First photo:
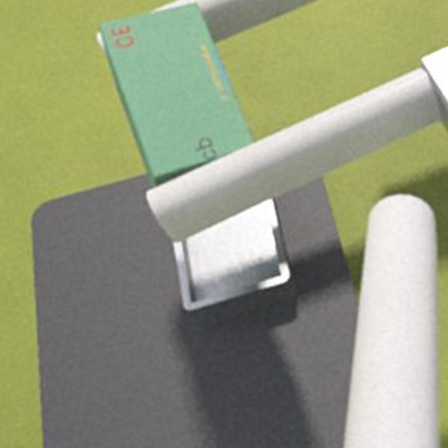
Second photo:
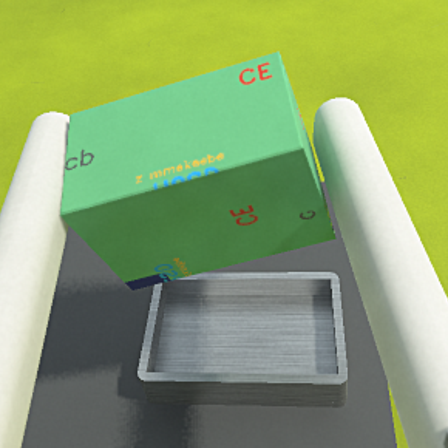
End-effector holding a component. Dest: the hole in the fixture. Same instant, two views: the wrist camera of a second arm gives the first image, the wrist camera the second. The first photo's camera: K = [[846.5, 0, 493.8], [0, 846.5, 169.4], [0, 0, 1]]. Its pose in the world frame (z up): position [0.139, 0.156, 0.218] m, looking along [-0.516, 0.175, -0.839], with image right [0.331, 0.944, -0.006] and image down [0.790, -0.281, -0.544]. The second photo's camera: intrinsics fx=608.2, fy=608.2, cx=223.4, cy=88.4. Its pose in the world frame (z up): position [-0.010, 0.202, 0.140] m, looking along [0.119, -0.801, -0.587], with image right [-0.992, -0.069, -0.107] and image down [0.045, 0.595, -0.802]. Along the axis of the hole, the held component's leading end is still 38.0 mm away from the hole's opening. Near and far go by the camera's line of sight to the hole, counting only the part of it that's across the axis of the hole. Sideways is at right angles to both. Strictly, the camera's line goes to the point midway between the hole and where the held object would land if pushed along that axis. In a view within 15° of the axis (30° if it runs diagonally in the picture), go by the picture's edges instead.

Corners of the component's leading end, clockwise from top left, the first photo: (117, 90), (204, 68), (257, 200), (167, 229)
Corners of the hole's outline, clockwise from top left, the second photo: (163, 279), (330, 278), (338, 374), (146, 372)
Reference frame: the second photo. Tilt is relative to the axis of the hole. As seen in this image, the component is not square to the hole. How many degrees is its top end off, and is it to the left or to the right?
12.5 degrees, to the left
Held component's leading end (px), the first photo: (186, 144)
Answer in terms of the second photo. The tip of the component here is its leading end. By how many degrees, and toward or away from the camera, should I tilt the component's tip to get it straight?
9.2 degrees, toward the camera.
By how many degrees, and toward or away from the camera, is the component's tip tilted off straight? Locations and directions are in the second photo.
9.2 degrees, away from the camera.
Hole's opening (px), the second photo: (243, 323)
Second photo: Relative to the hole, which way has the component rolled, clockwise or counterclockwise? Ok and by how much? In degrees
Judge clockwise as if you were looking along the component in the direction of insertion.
Counterclockwise, 8.2°
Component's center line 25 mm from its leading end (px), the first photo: (177, 91)
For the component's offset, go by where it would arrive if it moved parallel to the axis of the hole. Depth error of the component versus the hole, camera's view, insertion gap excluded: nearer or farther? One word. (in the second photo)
nearer
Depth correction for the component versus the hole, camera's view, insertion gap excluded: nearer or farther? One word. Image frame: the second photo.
farther
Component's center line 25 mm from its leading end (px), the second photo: (180, 139)
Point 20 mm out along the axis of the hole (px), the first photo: (202, 186)
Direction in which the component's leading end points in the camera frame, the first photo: [-0.24, 0.43, 0.87]
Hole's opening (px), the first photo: (224, 224)
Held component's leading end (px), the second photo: (225, 216)
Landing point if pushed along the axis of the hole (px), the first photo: (229, 222)
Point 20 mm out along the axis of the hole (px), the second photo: (234, 268)
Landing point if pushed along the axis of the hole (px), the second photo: (243, 328)
